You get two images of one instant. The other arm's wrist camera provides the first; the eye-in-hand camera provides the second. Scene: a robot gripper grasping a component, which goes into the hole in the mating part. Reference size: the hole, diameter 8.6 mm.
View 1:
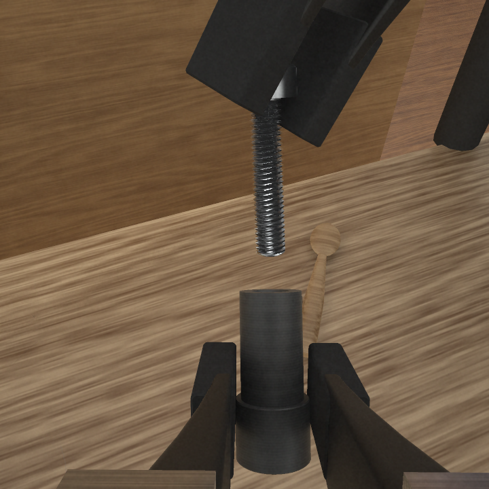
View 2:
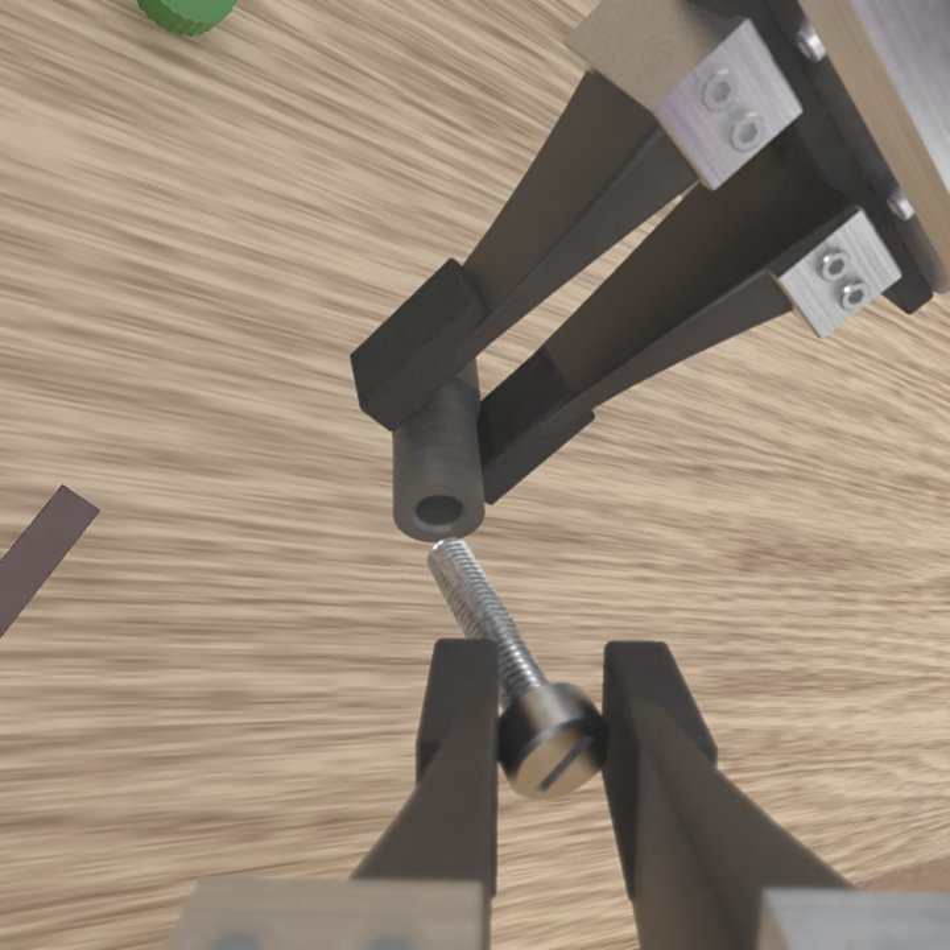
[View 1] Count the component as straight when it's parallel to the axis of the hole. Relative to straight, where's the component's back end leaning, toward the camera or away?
It's leaning toward the camera.
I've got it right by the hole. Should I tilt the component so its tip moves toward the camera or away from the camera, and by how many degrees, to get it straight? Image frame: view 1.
Tip toward the camera, 21°
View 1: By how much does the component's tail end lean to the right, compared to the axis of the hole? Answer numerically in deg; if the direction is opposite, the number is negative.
-1
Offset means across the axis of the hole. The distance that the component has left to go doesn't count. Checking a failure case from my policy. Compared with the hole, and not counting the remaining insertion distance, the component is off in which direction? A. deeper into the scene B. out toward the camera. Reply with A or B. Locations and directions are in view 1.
B
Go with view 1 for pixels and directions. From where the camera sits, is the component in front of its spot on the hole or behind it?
in front
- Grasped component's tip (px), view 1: (270, 252)
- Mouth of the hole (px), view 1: (270, 290)
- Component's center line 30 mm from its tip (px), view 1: (266, 136)
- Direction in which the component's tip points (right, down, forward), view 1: [0.05, 0.95, 0.32]
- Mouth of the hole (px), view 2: (439, 514)
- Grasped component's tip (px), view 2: (447, 555)
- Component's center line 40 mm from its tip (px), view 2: (545, 729)
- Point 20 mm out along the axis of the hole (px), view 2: (444, 605)
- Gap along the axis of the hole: 10 mm
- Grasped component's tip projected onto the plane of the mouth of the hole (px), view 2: (444, 509)
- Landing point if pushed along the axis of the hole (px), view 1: (271, 291)
